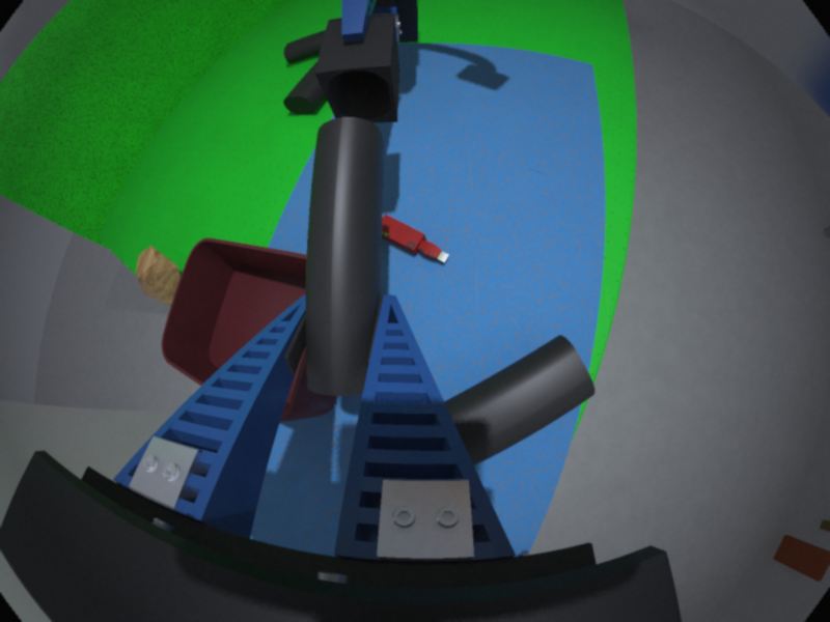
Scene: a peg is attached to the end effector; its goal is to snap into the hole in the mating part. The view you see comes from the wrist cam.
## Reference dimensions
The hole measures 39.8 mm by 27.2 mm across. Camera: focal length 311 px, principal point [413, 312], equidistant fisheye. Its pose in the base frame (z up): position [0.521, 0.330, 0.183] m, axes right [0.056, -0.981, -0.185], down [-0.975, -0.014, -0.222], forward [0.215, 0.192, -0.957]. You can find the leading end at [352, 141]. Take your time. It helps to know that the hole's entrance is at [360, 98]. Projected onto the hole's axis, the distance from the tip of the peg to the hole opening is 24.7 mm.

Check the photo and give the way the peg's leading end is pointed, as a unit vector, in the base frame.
[0.97, 0.01, 0.23]
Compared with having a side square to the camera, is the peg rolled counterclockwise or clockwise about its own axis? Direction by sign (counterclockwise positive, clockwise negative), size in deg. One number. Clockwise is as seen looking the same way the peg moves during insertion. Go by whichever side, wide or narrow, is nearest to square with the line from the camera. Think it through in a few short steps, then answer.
Across its leading end, its midline runs from [323, 144] to [382, 140]
Square to the camera, that would run from [321, 141] to [382, 143]
So it's rolled about 14° counterclockwise
=> 14
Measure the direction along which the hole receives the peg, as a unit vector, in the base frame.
[0.97, 0.00, 0.23]
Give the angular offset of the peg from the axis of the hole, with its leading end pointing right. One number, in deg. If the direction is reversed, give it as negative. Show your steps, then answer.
Leading end at [352, 141]
50 mm back along its center line: [346, 251]
If it were straight, that would be at [345, 251]
The difference has a component of 0.8 px right
At about 2.49 px/mm, that's 0.8 / 2.49 = 0.3 mm
Its tail end leans asin(0.3 / 50) = 0° that way
=> 0
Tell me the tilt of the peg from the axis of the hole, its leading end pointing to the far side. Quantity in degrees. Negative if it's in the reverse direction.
0
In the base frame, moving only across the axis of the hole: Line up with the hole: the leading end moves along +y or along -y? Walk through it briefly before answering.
Move right ≈ 1.7 mm, along [0.09, -0.92, -0.39]
Move to the far side ≈ -0.6 mm, along [0.21, 0.40, -0.89]
y: 1.7 × -0.92 + -0.6 × 0.4 = -1.8 mm
=> -y
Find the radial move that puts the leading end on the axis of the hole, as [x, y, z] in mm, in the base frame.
[0.0, -1.8, -0.1]
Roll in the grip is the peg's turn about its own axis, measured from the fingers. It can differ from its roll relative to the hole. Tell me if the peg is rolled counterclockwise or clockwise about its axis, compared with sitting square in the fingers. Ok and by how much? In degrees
0°
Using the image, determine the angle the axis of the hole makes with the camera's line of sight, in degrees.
52
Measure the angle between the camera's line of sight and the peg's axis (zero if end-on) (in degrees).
60
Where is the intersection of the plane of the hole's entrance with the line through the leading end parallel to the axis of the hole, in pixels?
[356, 99]
